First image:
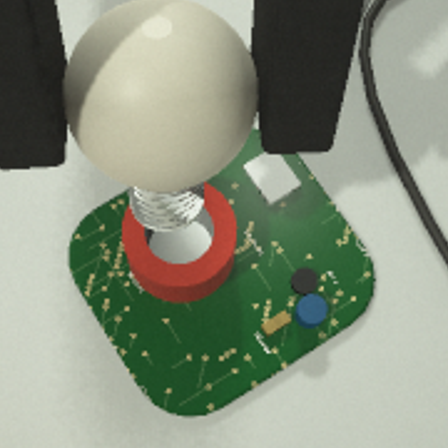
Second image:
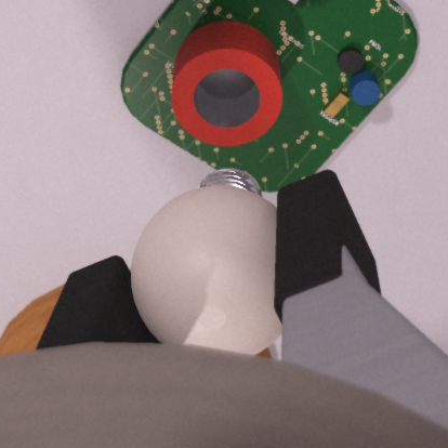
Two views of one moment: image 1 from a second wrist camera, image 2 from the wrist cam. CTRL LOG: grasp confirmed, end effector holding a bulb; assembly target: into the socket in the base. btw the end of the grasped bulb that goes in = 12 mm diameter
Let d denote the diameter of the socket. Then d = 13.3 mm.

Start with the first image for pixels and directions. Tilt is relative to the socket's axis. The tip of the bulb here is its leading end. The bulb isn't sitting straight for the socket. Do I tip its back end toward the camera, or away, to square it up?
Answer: Toward
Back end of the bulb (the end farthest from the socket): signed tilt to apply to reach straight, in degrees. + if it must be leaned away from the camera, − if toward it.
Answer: -11°
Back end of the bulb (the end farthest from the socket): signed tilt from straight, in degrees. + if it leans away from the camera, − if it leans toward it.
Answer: 11°
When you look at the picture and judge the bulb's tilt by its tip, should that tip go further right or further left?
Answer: The tip should go further right.
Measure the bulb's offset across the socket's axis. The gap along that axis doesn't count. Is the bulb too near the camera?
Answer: Yes
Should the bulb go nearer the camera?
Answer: No
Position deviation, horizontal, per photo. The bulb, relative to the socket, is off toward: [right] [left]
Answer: Left
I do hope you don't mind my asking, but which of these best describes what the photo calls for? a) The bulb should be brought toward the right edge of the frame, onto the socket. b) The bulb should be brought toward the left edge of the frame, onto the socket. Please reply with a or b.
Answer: a
